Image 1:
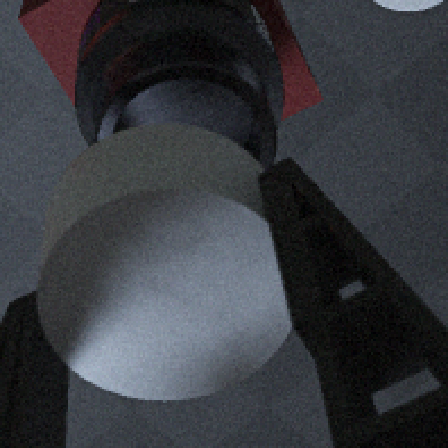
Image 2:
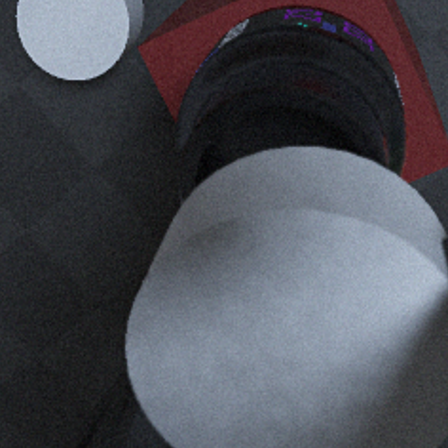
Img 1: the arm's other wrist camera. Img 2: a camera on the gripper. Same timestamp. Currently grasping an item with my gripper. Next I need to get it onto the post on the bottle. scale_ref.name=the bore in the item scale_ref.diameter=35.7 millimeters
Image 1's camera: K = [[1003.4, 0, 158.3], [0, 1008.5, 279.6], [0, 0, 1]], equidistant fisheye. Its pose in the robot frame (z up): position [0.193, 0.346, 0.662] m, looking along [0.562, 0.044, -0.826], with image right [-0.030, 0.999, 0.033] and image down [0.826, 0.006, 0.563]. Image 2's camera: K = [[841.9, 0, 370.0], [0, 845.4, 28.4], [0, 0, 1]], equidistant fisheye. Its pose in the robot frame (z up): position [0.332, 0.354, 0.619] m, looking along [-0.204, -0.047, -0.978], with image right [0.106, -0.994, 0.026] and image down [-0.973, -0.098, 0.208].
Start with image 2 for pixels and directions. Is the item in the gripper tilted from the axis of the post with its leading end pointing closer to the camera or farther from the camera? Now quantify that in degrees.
Farther, 1°
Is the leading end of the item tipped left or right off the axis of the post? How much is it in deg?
0°
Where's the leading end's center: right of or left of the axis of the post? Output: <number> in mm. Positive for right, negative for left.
5
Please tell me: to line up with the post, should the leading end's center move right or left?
Left
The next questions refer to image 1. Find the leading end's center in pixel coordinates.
(163, 229)
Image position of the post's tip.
(186, 148)
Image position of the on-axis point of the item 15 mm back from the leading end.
(167, 283)
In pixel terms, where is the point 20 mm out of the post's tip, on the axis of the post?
(192, 201)
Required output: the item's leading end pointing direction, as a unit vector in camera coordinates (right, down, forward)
[-0.04, -0.58, 0.81]
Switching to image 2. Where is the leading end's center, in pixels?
(306, 285)
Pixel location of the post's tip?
(281, 189)
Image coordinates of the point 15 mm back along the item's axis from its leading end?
(301, 346)
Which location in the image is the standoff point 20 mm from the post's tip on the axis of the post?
(271, 245)
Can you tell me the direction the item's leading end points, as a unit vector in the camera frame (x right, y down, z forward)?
[-0.02, -0.19, 0.98]
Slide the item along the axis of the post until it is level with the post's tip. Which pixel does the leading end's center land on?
(315, 195)
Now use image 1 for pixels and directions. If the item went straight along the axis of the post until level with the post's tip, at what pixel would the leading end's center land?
(157, 146)
